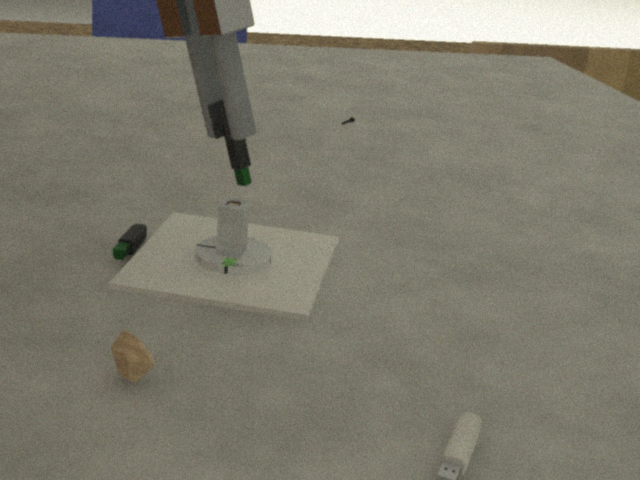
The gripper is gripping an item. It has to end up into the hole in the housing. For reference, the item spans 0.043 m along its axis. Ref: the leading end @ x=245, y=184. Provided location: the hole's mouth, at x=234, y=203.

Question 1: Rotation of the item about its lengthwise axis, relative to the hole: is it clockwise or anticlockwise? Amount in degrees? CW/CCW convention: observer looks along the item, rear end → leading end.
Unclear from this view: probably between 54 deg clockwise and 15 deg clockwise. A closer look or another angle would help.

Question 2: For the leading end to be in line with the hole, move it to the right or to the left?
Left

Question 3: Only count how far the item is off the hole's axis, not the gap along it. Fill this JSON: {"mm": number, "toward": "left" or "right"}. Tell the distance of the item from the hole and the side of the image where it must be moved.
{"mm": 6.5, "toward": "left"}

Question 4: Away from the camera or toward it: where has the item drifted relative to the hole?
Away from it

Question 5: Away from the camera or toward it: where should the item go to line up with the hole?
Toward it

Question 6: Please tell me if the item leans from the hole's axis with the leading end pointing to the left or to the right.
Right
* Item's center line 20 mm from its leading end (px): x=238, y=155
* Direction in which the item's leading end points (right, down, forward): [0.18, 0.92, 0.35]
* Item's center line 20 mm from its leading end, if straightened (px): x=246, y=155
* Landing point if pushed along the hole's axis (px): x=244, y=189
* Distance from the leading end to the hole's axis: 27.1 mm
